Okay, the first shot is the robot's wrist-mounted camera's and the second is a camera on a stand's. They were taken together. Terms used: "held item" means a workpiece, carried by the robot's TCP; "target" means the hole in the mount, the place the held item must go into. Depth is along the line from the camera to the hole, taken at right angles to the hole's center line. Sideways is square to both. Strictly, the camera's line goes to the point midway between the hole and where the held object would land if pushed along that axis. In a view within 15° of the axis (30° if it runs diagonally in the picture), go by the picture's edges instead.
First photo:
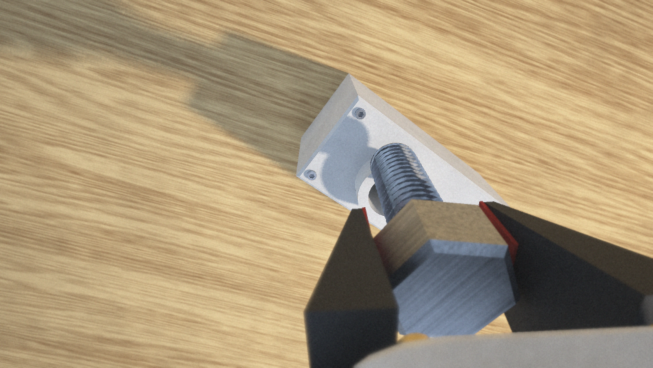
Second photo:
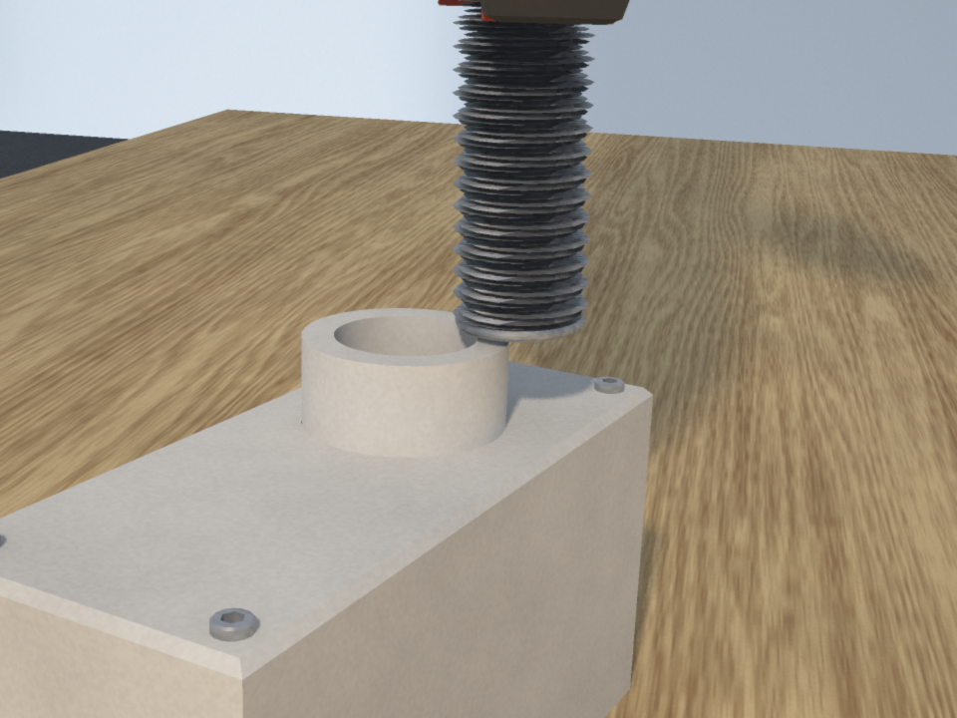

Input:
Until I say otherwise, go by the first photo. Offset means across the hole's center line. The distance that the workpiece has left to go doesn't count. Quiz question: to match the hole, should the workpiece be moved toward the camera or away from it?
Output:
Away from it

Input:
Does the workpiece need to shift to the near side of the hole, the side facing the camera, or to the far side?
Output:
far

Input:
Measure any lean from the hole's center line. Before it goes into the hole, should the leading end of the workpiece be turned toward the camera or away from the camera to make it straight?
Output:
away

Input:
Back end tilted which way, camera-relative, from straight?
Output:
Away from the camera.

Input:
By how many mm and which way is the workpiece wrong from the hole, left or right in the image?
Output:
6.2 mm right
